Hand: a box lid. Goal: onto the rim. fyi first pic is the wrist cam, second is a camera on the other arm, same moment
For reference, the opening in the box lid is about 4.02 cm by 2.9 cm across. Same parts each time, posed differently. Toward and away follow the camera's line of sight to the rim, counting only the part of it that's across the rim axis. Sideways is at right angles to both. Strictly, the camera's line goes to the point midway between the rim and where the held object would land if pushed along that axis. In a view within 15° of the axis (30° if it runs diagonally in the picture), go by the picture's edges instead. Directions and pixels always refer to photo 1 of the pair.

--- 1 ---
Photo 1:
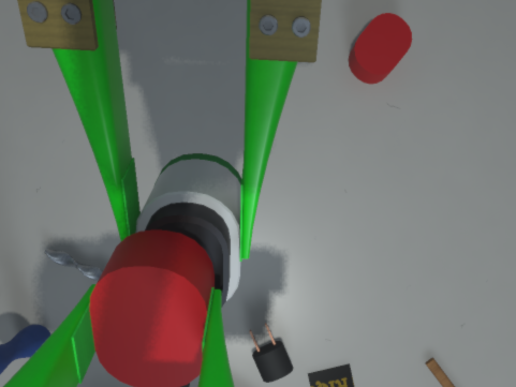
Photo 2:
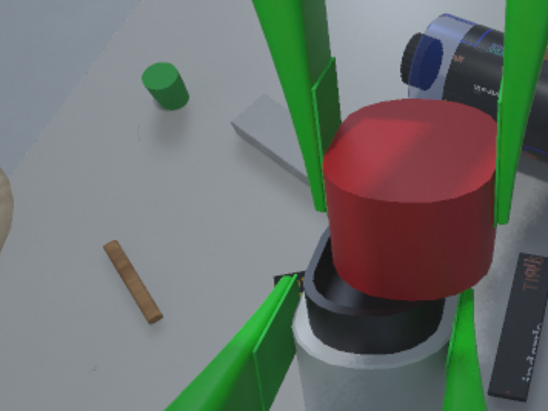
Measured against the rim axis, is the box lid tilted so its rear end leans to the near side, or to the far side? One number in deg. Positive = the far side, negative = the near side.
0

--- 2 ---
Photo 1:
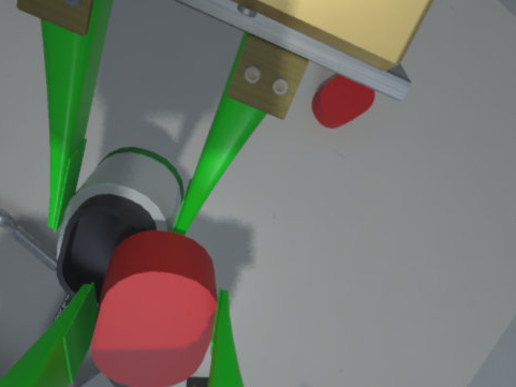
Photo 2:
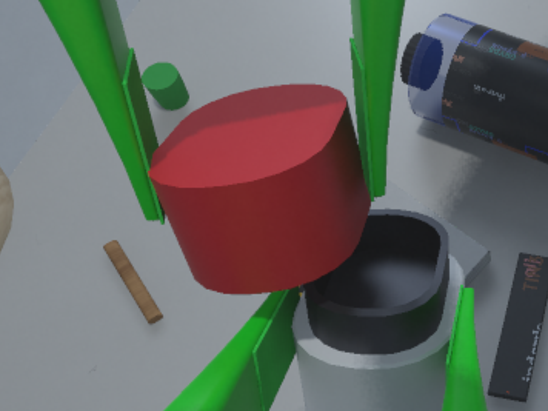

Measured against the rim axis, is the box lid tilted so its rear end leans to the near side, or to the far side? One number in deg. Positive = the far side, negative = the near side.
0

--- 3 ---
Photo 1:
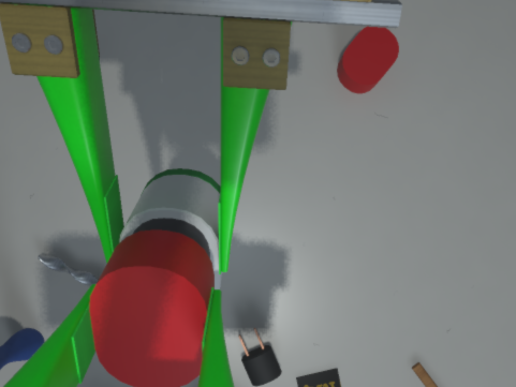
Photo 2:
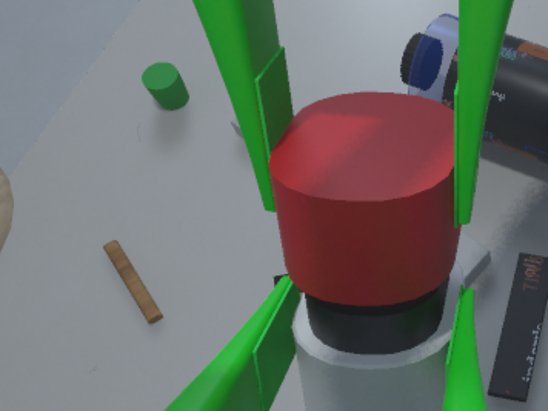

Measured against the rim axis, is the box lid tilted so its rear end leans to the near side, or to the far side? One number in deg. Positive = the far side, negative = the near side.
0

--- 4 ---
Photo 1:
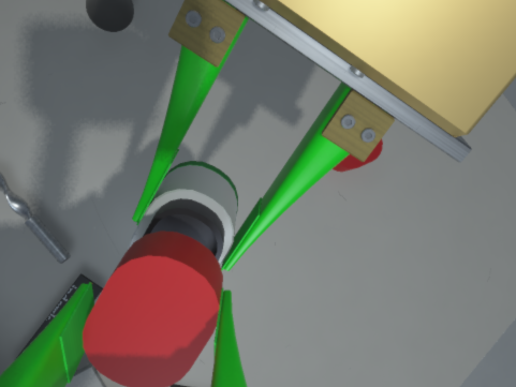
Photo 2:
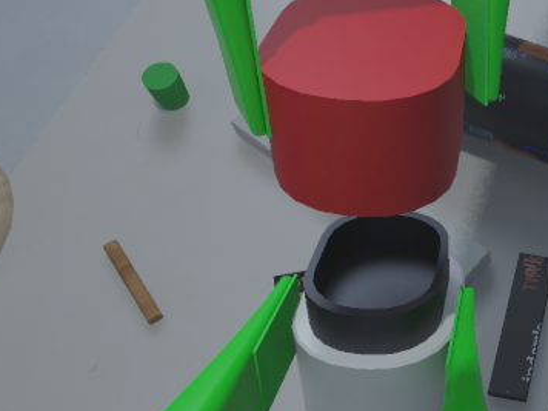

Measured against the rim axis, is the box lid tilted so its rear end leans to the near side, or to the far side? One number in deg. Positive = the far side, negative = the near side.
-5
